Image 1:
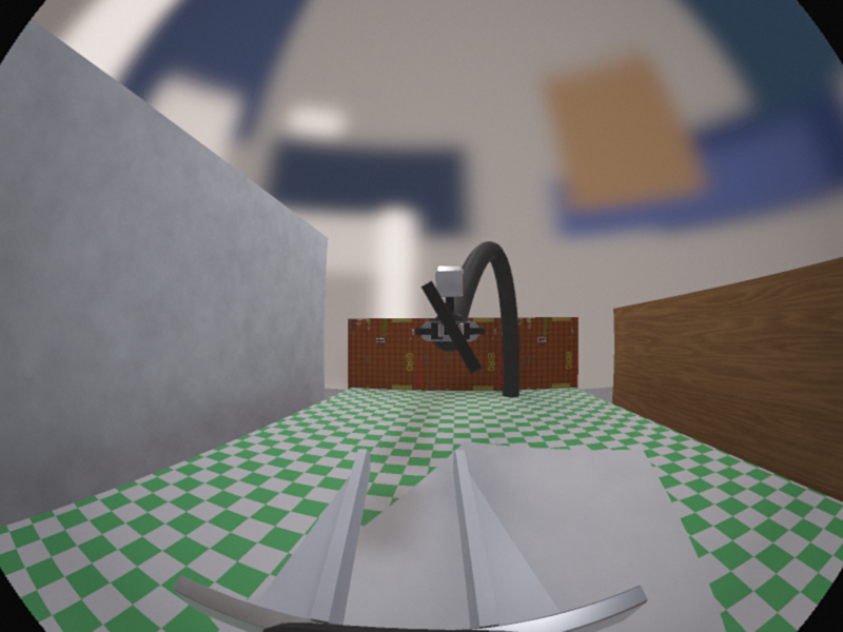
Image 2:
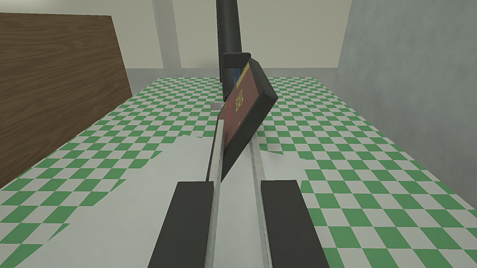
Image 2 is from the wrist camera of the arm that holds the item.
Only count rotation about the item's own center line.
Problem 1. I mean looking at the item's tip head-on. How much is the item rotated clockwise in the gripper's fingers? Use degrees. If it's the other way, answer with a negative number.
-29.8
